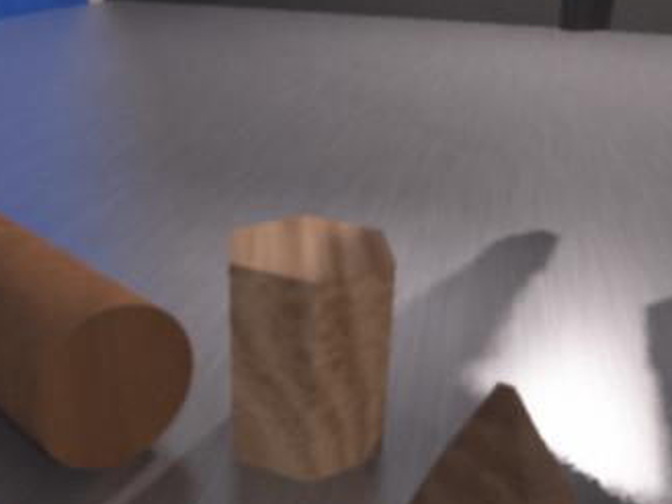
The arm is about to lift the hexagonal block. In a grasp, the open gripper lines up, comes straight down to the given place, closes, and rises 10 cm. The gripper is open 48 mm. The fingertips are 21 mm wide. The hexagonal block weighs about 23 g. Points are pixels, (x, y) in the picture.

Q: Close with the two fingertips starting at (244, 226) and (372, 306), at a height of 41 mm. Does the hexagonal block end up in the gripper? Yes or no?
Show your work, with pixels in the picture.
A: Way in: clear.
The fingers overlap it by 4 mm from their tips.
Width at the pads: 31 mm
Once gripped, the pads press on it head-on.
Weight: about 23 g
Center of mass: (308, 344), 2 mm horizontally from the middle of where it's gripped
The pads can hold that.
Answer: Yes
